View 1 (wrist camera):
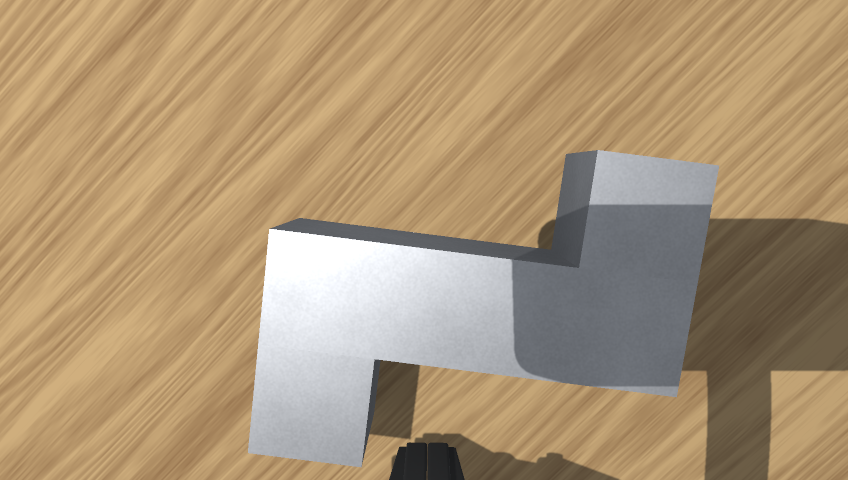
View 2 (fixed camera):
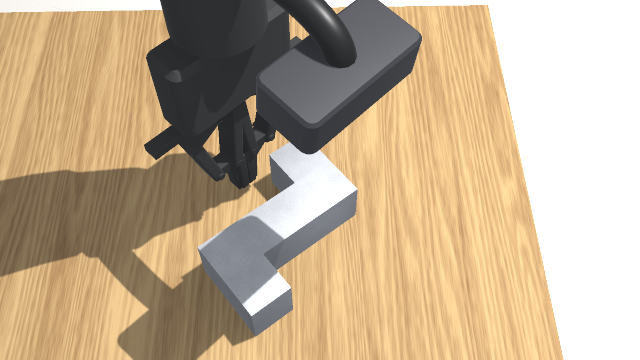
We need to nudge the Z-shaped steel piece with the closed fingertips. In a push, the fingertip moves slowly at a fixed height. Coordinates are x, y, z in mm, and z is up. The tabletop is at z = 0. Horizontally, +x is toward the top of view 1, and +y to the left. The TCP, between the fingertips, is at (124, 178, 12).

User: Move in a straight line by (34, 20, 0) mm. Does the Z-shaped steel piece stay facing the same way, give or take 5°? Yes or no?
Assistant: No
